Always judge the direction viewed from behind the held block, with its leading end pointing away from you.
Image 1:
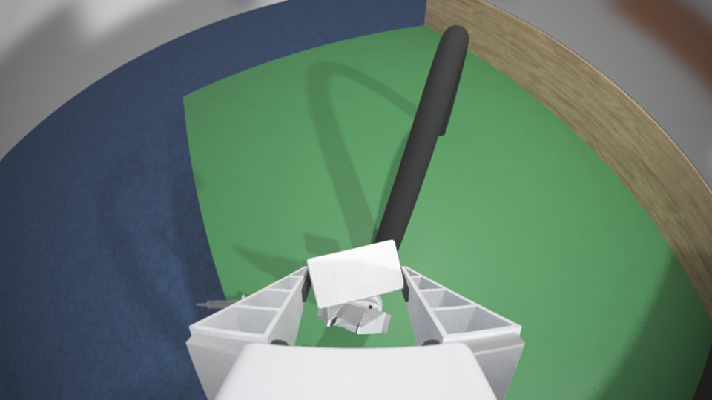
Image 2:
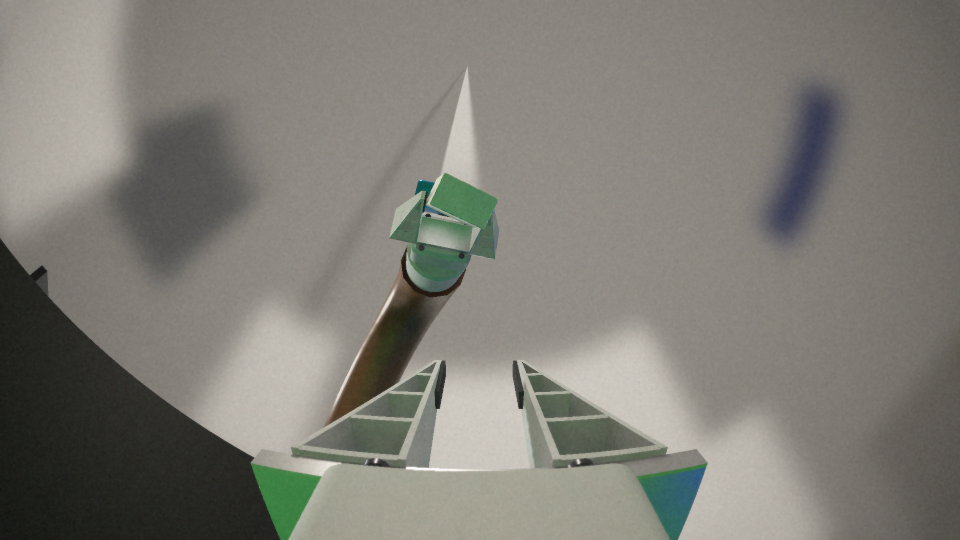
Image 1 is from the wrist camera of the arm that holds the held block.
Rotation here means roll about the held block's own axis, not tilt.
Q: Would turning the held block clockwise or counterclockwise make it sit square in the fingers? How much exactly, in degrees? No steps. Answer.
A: clockwise, 13 degrees
